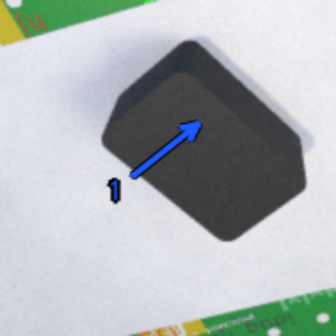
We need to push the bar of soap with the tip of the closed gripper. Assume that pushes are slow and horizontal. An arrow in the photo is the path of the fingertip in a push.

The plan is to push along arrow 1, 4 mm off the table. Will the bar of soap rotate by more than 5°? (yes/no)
yes
